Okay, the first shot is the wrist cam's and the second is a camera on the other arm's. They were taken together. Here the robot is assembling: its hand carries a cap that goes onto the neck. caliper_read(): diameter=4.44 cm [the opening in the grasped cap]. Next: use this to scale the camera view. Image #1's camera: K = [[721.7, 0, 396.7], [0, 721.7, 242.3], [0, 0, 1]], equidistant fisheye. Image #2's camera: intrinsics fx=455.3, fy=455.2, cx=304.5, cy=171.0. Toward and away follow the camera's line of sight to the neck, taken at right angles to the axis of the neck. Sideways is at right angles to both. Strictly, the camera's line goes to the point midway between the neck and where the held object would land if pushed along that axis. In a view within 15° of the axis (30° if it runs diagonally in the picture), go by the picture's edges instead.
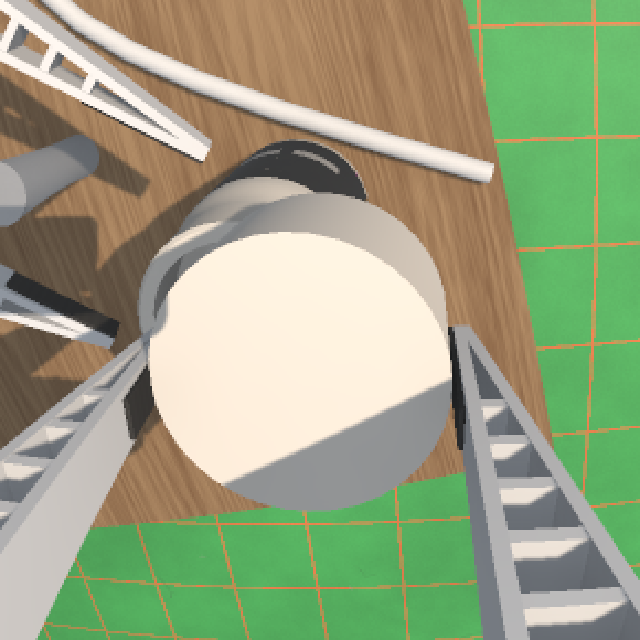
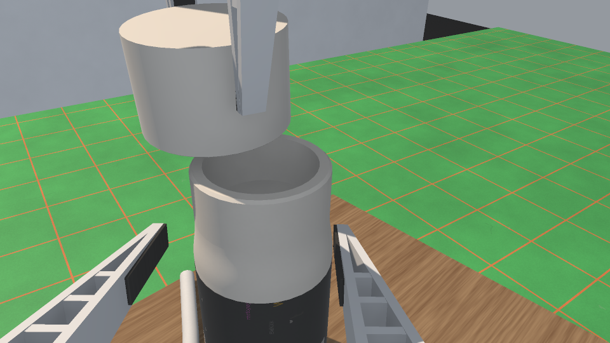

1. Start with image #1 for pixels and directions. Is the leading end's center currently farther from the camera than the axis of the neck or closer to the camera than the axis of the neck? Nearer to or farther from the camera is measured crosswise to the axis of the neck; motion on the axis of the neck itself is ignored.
Closer
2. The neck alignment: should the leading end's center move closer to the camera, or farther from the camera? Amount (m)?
Farther, 0.013 m
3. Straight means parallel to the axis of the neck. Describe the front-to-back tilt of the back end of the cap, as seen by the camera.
Leaning toward the camera
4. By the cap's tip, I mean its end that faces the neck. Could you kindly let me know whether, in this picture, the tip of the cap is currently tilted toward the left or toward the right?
The tip is tilted toward the right.
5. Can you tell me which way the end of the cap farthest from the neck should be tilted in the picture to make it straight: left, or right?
Right
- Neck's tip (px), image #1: (235, 324)
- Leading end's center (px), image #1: (322, 314)
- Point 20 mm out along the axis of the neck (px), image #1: (212, 368)
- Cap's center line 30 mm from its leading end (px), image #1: (296, 380)
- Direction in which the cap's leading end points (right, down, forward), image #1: [0.03, -0.25, 0.97]
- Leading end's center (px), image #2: (218, 120)
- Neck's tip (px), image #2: (261, 162)
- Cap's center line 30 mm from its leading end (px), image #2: (206, 26)
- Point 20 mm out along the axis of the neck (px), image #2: (259, 100)
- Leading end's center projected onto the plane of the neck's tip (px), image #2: (219, 141)
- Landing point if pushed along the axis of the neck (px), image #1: (326, 299)
